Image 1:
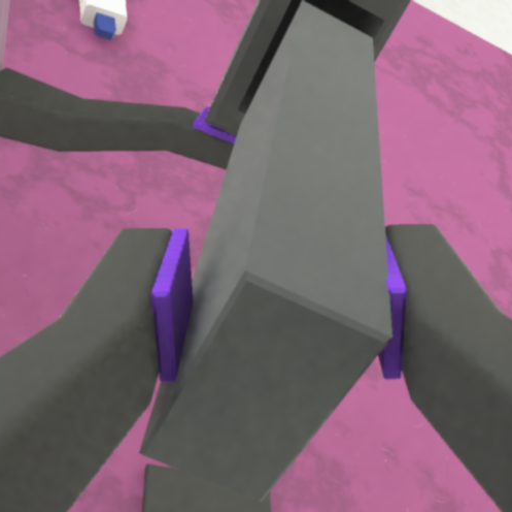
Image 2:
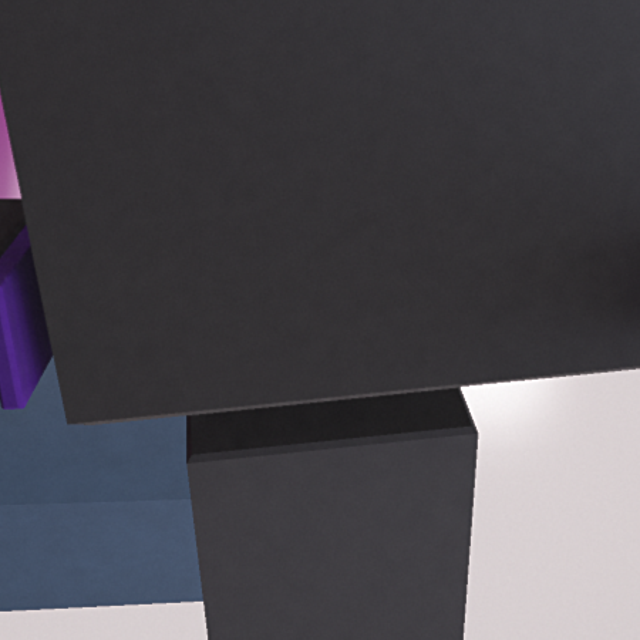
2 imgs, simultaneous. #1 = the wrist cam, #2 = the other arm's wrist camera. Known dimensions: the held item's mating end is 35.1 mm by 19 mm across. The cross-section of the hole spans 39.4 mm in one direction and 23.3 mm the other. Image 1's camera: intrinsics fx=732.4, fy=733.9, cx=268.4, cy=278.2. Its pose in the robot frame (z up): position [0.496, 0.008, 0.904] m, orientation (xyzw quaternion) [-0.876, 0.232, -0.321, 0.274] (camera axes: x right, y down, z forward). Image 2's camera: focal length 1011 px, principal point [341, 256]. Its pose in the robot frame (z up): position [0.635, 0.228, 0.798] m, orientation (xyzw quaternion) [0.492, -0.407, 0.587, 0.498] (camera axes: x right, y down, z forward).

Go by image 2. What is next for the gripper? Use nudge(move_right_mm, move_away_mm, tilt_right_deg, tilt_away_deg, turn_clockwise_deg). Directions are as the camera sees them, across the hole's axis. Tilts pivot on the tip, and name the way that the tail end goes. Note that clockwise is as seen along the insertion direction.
nudge(-0.1, 0.4, 0, 0, 0)
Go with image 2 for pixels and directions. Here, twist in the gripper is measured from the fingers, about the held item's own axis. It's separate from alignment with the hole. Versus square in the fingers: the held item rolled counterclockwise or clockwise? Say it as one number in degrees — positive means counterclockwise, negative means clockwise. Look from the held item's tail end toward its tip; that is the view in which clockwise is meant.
-27
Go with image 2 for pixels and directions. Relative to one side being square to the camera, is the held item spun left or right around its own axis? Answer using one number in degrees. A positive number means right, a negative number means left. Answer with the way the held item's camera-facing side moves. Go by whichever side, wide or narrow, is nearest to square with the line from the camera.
6
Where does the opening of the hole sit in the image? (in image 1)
[307, 67]
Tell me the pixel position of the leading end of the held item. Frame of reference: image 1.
[303, 81]
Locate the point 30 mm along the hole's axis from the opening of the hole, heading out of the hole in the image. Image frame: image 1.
[301, 110]
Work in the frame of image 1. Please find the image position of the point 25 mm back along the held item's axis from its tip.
[297, 122]
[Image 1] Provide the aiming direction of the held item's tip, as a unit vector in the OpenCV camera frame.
[0.09, -0.58, 0.81]
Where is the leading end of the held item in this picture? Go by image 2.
[325, 394]
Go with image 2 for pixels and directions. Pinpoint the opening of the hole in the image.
[321, 315]
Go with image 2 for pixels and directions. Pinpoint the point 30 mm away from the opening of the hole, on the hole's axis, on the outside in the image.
[328, 498]
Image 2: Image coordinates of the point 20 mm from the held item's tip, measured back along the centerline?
[328, 509]
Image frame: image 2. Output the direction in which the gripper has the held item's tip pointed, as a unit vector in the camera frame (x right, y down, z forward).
[-0.01, -0.86, -0.51]
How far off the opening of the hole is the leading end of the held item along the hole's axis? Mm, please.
11.8 mm
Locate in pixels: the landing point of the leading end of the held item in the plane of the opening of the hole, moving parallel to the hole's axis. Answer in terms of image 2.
[322, 317]
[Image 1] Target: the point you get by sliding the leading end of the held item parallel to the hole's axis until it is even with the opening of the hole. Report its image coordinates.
[306, 66]
